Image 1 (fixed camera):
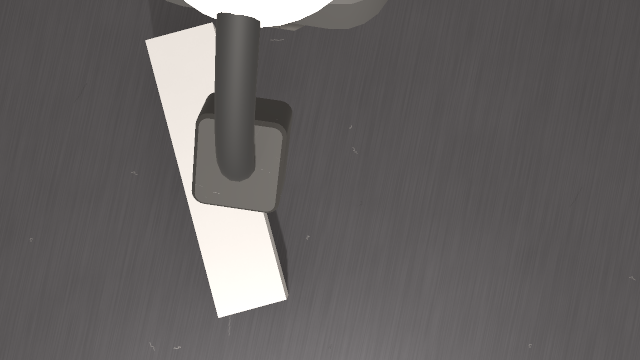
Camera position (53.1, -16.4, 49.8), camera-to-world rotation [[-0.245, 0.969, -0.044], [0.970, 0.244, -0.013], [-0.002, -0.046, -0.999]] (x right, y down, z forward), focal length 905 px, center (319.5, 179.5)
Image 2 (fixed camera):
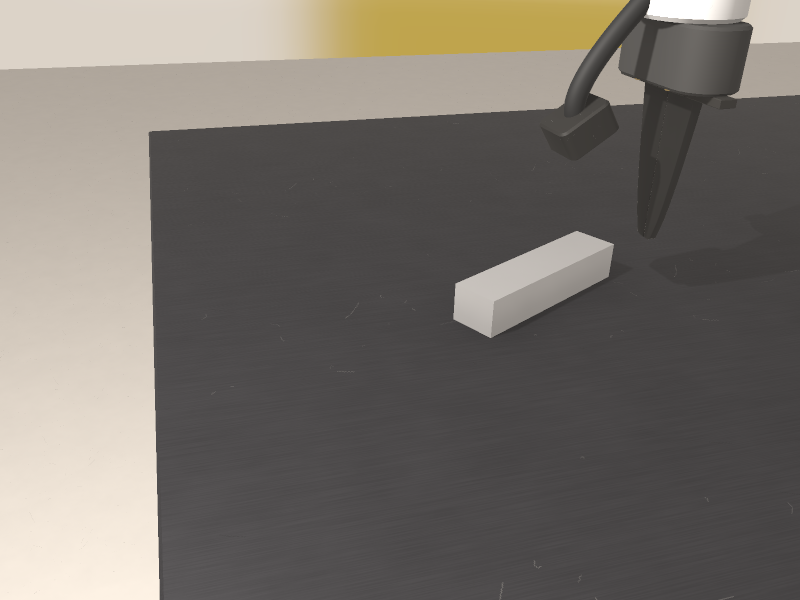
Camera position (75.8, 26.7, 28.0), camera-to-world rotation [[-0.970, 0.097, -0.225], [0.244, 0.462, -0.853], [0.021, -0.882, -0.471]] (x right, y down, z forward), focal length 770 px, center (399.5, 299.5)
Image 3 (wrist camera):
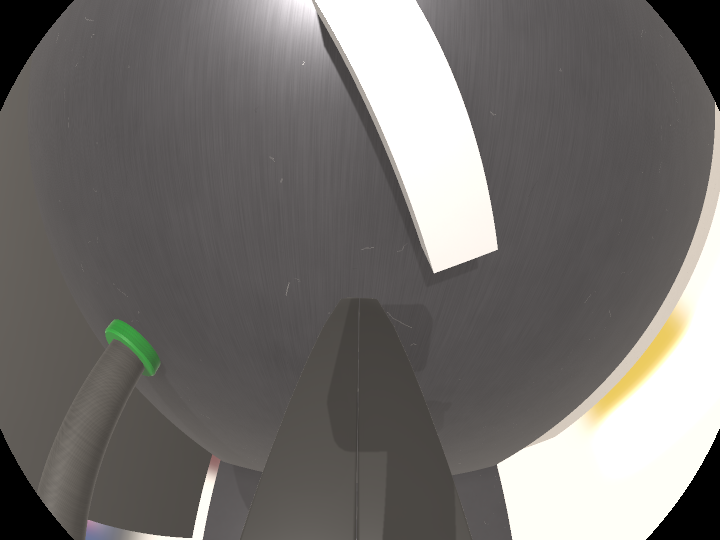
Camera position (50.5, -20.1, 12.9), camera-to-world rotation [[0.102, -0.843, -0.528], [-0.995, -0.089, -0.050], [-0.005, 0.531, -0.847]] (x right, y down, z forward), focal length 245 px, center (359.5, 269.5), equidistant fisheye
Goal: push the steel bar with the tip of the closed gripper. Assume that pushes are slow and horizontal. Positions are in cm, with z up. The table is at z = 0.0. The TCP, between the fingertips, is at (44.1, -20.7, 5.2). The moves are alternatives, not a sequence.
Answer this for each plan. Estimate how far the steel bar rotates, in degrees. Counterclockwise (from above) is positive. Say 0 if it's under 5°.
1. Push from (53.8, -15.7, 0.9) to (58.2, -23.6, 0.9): -44
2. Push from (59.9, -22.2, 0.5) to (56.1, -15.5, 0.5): 32
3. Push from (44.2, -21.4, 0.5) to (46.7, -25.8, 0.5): 21
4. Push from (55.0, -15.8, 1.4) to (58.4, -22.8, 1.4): -39
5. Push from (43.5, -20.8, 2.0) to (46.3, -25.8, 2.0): 18
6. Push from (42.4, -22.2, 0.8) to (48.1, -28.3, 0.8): 30
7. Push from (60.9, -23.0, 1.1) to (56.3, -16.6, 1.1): 27
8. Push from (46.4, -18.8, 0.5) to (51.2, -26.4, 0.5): 43
